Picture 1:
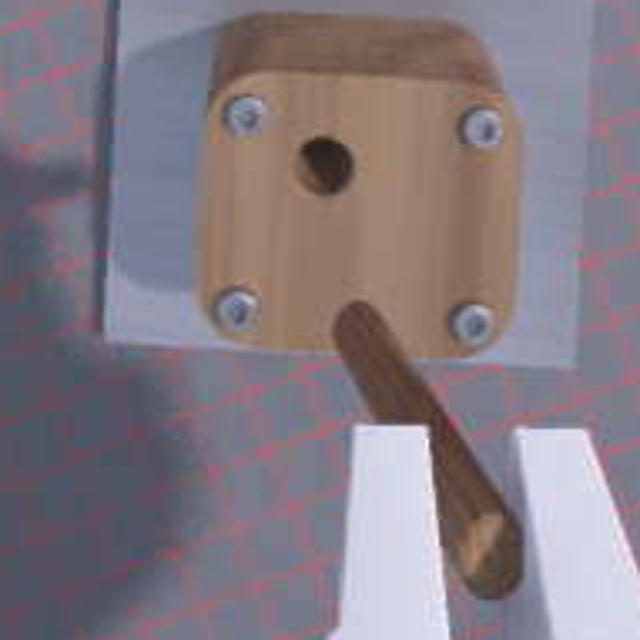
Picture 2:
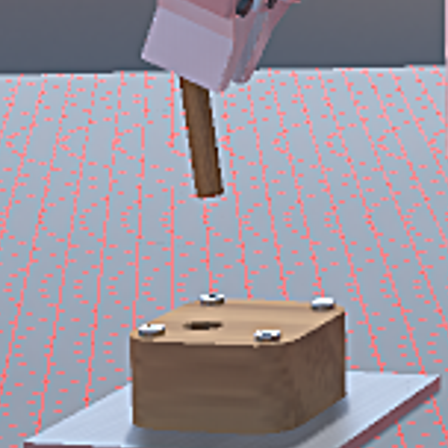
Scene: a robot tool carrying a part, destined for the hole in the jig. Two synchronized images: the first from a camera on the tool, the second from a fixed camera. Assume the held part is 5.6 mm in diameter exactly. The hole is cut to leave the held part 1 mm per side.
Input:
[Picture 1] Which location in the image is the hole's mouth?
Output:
x=322, y=168
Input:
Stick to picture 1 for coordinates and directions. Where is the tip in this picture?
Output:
x=357, y=328
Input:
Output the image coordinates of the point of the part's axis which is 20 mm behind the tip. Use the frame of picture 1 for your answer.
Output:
x=421, y=436
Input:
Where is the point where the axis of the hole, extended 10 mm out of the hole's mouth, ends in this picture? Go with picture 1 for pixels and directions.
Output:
x=326, y=214
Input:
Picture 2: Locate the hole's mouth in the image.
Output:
x=203, y=325
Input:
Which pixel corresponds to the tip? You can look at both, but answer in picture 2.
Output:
x=210, y=196
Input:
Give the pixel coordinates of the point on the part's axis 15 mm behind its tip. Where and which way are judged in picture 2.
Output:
x=200, y=126
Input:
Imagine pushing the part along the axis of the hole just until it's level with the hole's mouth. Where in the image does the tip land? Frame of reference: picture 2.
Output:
x=214, y=323
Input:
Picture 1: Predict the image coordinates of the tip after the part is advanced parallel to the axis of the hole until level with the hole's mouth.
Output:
x=340, y=181
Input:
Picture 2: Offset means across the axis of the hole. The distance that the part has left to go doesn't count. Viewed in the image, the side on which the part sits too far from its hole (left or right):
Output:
Right
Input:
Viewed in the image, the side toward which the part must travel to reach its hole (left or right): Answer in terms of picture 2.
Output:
Left
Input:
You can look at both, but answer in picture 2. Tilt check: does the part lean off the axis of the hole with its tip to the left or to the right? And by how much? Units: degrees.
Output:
6 deg right
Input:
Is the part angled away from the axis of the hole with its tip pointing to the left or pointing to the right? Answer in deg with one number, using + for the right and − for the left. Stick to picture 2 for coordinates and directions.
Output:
6
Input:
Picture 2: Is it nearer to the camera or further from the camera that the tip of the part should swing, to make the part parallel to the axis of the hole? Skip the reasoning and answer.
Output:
further
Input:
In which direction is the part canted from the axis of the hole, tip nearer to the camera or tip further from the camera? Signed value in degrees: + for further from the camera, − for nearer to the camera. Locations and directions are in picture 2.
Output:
-15
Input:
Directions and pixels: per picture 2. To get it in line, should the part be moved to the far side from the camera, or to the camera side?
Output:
To the camera side, 1.6 mm.
